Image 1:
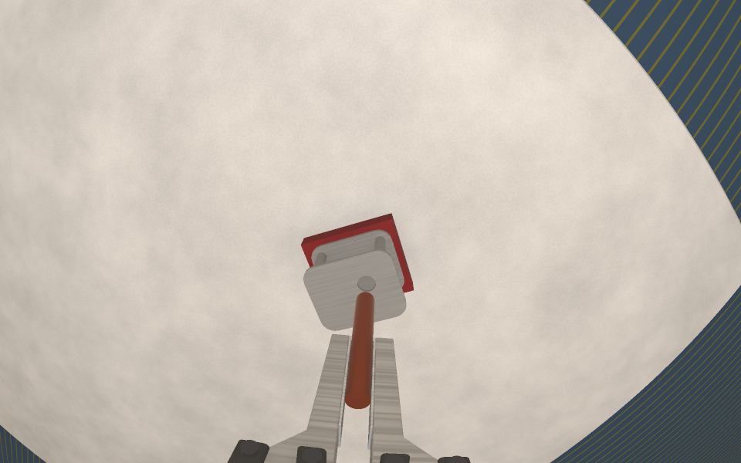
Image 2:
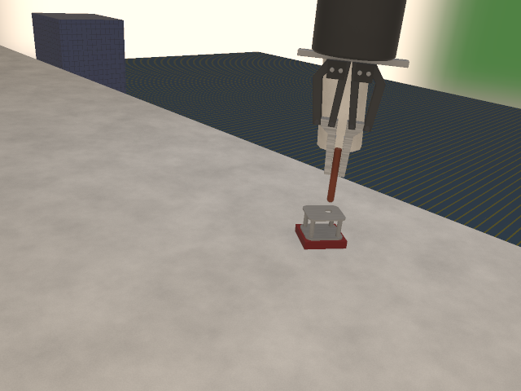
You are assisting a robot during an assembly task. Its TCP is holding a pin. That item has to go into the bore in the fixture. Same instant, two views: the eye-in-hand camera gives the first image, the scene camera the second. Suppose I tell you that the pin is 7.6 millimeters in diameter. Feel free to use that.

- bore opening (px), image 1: (366, 283)
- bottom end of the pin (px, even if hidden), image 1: (365, 296)
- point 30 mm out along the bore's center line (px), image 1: (363, 323)
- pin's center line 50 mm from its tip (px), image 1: (359, 378)
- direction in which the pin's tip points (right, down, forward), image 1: [0.03, -0.37, 0.93]
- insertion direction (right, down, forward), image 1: [0.03, -0.37, 0.93]
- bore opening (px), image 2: (328, 210)
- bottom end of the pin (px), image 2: (330, 202)
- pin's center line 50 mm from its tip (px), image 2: (336, 157)
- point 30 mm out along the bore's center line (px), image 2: (332, 185)
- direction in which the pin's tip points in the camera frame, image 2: [-0.08, 0.91, 0.41]
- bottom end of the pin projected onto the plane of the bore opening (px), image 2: (328, 210)
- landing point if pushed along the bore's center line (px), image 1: (366, 283)
